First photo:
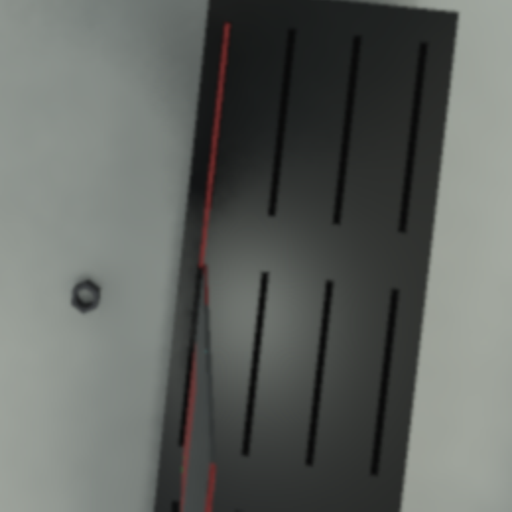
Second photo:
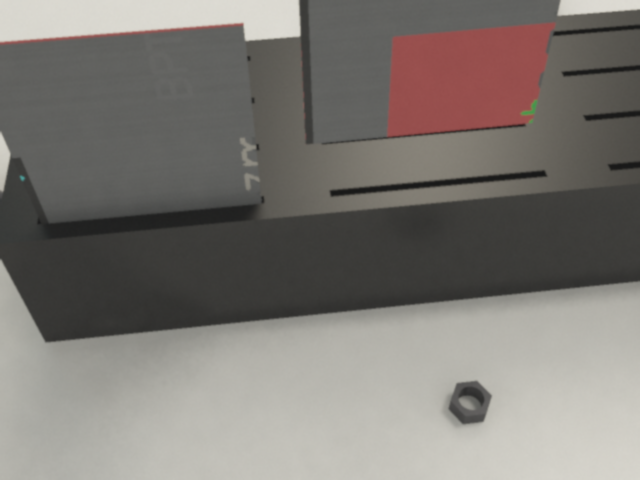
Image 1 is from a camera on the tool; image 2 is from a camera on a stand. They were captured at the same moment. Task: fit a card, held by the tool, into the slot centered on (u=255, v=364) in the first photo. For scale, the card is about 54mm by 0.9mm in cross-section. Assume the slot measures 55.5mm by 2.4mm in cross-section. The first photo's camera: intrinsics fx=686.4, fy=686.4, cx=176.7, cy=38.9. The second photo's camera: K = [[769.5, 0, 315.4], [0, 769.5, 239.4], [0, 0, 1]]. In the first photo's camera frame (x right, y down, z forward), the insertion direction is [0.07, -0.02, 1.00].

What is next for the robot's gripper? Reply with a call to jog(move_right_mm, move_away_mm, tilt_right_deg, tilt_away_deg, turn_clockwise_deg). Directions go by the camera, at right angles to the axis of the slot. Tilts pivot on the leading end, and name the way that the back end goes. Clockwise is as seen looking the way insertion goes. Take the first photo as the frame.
jog(17.0, 8.2, -3, 0, 0)
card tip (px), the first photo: (195, 362)
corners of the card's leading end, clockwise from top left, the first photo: (203, 269), (206, 269), (186, 455), (183, 454)
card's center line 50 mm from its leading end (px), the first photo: (194, 483)
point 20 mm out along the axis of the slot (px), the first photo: (258, 401)
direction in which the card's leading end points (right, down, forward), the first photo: [0.03, -0.01, 1.00]
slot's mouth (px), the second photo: (423, 132)
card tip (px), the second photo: (419, 133)
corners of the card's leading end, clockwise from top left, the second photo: (311, 142), (525, 121), (526, 124), (311, 144)
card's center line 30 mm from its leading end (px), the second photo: (430, 21)
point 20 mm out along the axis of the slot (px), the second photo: (431, 72)
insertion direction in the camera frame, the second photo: [0.01, 0.63, 0.77]
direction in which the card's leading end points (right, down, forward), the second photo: [0.03, 0.66, 0.75]
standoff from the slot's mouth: 16.9 mm
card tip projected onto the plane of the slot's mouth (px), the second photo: (413, 182)
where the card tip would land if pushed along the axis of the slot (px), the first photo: (197, 334)

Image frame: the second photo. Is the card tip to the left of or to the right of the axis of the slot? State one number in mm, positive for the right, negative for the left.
-1.1

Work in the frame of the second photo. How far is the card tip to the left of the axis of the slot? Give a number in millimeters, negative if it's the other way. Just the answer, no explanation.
1.1

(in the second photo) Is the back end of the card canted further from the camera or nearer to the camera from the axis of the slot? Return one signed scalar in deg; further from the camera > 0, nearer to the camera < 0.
2

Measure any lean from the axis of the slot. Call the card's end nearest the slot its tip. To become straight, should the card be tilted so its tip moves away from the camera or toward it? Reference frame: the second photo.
It should be tilted so its tip moves away from the camera.

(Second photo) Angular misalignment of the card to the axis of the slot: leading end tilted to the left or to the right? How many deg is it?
right, 1°
